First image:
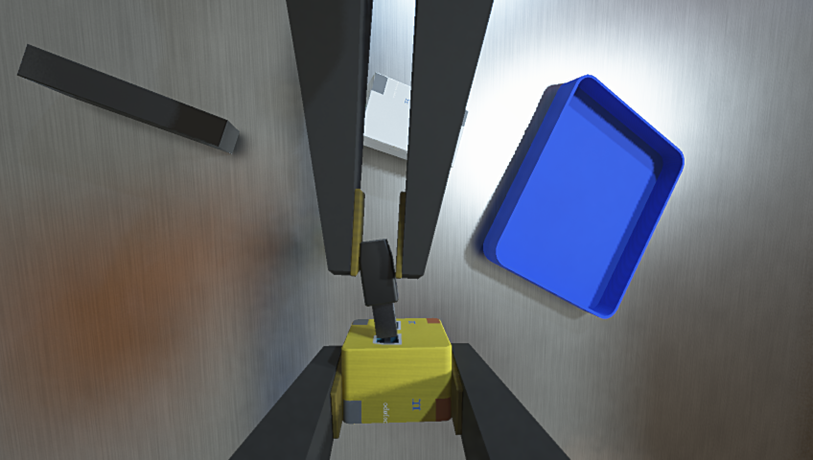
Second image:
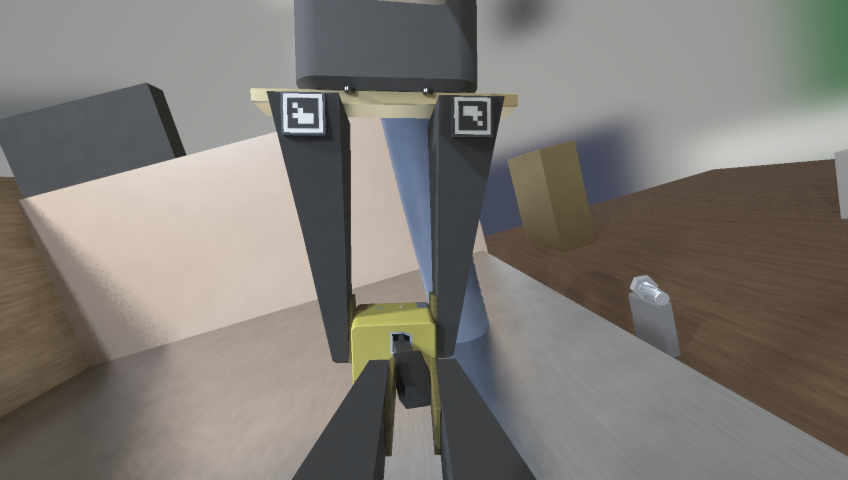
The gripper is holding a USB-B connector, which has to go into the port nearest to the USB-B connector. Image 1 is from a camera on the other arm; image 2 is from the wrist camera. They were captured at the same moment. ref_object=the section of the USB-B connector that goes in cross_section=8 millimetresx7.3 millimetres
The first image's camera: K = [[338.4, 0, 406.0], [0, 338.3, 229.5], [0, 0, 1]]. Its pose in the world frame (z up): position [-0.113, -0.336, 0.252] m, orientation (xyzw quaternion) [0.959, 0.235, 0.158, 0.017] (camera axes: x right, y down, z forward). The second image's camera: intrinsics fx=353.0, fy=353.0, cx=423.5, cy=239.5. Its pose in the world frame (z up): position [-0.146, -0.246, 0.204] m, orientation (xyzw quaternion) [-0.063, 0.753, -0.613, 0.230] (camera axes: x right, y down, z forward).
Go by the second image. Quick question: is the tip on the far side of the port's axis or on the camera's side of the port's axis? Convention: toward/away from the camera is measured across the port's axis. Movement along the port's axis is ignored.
far side
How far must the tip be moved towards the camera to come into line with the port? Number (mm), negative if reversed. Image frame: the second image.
2.2
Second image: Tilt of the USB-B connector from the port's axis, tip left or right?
left
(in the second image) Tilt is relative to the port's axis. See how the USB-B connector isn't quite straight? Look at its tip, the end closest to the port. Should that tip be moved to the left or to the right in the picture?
Right
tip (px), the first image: (387,334)
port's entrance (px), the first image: (387,339)
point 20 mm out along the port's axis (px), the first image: (386,281)
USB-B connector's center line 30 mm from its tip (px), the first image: (375,250)
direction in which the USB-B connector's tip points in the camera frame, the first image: [0.14, 0.99, 0.04]
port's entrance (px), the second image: (401,342)
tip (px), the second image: (401,348)
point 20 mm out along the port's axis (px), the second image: (403,368)
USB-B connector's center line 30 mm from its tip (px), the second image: (416,390)
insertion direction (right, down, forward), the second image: [-0.10, -0.20, 0.97]
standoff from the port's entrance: 0.9 mm
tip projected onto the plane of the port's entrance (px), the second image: (401,347)
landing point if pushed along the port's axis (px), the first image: (387,336)
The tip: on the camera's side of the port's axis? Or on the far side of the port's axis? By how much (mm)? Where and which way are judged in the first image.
far side, 2.2 mm
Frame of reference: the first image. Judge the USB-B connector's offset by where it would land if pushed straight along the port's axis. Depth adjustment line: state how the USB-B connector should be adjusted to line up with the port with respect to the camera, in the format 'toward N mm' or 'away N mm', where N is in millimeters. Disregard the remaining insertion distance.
toward 2.2 mm
